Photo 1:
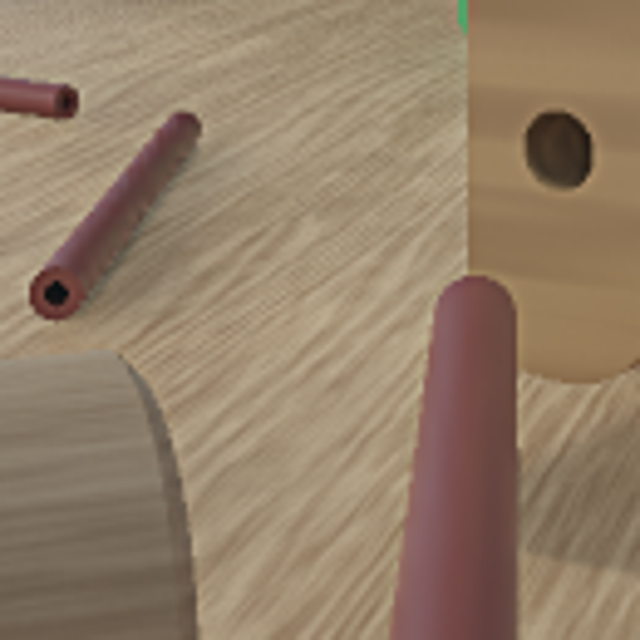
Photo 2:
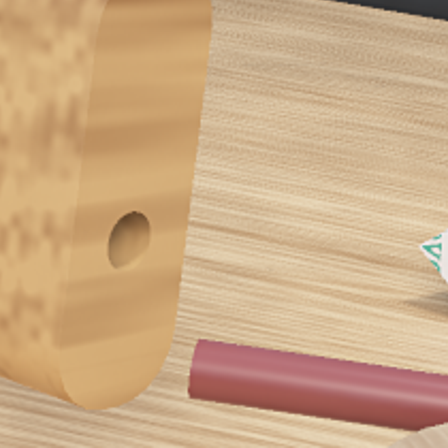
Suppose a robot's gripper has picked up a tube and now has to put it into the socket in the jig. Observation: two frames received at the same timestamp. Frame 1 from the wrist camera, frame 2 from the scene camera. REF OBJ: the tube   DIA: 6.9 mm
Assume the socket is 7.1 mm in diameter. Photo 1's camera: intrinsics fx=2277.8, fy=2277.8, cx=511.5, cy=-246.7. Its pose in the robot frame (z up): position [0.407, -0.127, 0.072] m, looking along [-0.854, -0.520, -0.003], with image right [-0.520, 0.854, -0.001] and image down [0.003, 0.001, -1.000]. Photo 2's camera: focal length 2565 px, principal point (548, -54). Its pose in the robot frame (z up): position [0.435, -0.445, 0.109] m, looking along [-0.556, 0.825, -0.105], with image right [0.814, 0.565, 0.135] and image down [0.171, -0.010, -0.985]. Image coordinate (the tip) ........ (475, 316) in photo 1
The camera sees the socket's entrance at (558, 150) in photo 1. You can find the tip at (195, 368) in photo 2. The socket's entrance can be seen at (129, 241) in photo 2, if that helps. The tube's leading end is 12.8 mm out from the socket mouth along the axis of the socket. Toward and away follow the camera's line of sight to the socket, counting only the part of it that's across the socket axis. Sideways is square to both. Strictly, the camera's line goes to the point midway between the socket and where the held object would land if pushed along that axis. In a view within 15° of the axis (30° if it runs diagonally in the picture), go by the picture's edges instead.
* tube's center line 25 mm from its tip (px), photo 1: (469, 403)
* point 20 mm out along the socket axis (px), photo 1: (431, 189)
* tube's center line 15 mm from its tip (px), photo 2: (325, 387)
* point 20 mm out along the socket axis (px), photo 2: (258, 283)
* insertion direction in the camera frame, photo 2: [-0.81, -0.17, 0.56]
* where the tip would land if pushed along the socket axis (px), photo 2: (114, 339)
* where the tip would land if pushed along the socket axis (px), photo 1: (553, 285)
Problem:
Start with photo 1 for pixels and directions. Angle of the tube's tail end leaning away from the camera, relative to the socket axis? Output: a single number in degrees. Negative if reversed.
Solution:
-29
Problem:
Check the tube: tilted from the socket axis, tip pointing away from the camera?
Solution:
yes
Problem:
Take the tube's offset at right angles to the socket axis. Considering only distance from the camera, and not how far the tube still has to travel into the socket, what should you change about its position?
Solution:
Move it closer to the camera
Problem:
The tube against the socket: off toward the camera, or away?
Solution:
away
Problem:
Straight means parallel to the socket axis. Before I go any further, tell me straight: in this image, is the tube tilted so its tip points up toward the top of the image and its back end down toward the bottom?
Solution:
Yes
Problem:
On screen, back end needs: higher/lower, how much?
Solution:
Higher, 11°
